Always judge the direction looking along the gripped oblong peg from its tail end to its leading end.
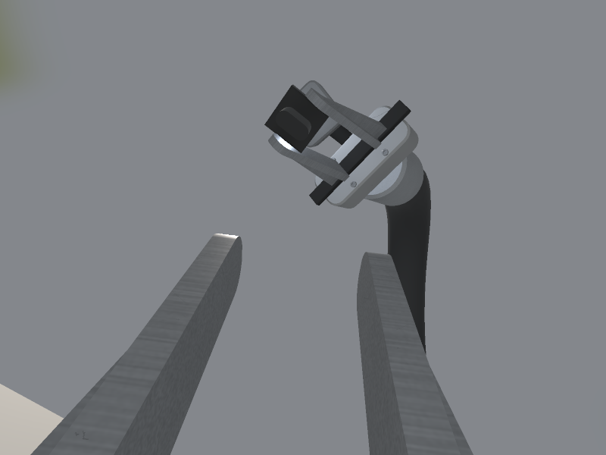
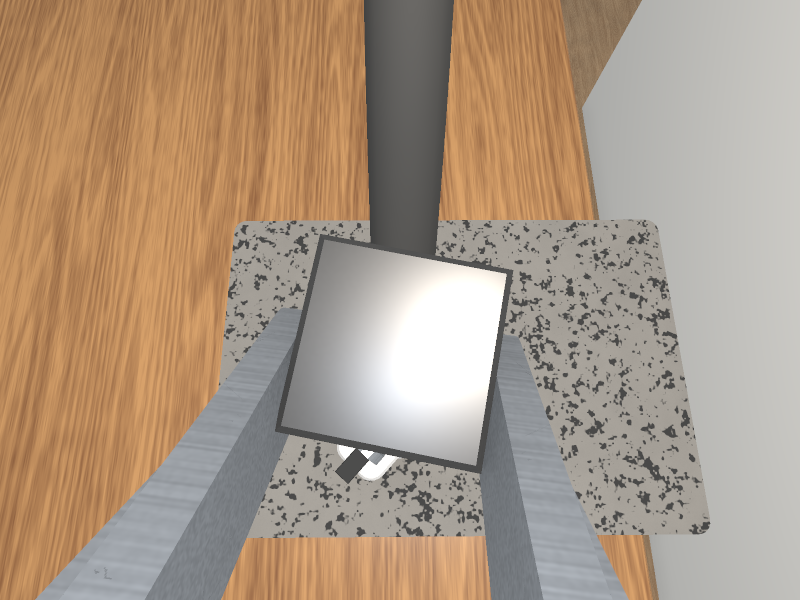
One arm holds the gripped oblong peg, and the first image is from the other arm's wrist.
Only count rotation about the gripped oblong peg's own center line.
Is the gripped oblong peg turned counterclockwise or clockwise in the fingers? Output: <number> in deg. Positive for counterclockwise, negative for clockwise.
-4
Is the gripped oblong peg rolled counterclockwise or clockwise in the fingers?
Clockwise
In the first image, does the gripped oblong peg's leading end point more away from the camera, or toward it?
Toward
